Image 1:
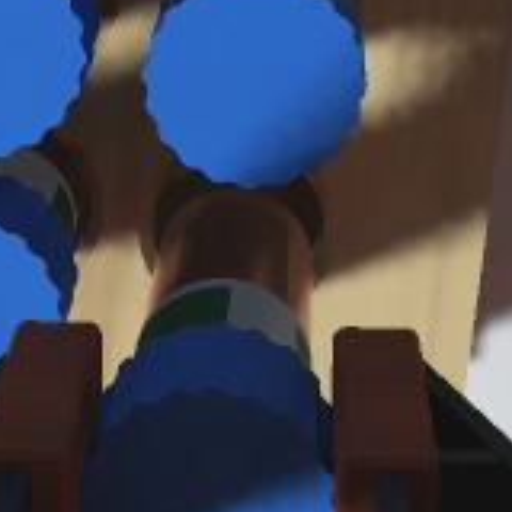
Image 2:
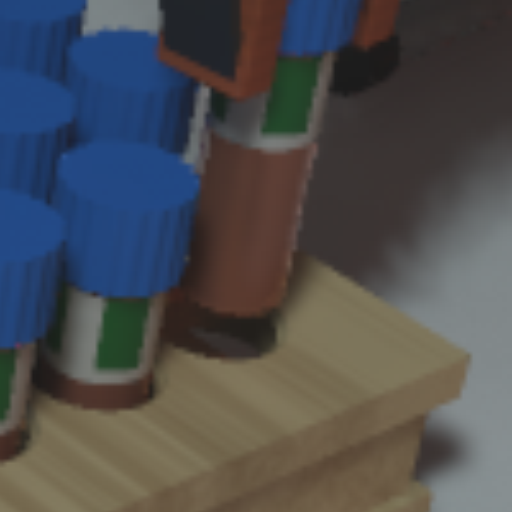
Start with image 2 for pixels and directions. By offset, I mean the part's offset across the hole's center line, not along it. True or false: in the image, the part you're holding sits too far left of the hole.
False
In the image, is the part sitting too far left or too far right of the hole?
Right
